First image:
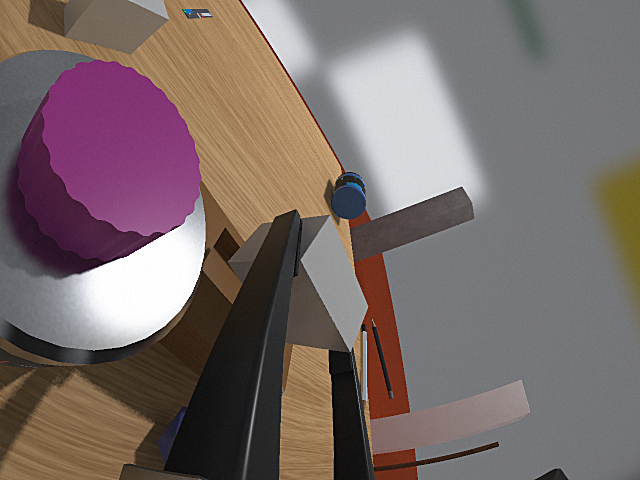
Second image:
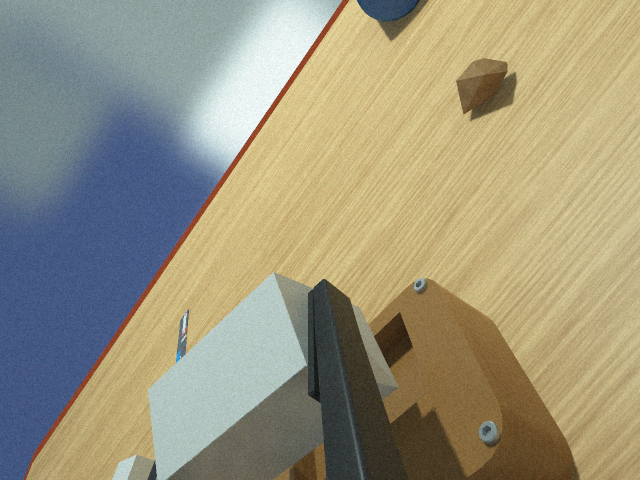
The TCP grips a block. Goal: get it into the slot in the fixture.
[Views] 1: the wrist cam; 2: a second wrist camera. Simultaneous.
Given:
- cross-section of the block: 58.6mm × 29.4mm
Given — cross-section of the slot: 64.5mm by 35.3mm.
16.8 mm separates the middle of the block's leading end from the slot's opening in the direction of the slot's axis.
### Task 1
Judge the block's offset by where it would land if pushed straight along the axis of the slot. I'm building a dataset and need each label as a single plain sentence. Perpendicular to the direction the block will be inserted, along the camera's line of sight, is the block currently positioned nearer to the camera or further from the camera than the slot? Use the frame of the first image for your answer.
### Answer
It is positioned nearer to the camera.

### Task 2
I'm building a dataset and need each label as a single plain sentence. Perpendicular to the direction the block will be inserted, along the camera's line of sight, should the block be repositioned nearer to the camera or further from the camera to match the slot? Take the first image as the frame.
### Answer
It should be repositioned further from the camera.

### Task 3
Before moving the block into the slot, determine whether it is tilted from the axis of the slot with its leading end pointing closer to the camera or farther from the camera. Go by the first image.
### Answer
Farther

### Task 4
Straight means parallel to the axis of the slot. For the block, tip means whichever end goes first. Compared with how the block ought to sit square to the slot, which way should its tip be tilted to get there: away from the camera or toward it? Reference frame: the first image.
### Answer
Toward it

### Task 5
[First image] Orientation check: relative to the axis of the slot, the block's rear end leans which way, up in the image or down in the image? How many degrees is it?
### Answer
Down, 15 degrees

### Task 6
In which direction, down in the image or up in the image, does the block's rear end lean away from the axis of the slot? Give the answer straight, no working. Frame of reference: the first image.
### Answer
Down

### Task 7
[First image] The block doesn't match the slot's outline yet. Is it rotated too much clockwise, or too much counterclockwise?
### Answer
It's rotated too much clockwise.

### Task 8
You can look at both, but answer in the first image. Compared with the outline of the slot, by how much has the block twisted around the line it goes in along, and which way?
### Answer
Clockwise, 2°.
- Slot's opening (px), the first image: (248, 289)
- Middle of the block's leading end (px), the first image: (272, 286)
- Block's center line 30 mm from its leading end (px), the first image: (322, 288)
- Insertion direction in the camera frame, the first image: [-0.89, 0.34, 0.32]
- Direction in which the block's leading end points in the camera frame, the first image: [-0.84, 0.07, 0.54]
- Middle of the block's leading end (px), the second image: (312, 396)
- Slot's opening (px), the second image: (349, 405)
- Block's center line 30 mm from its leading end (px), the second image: (243, 384)
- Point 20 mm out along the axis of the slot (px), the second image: (303, 383)
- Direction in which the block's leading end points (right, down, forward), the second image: [0.64, 0.35, 0.68]
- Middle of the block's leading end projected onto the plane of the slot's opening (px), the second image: (351, 414)
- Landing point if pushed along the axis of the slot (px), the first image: (247, 294)
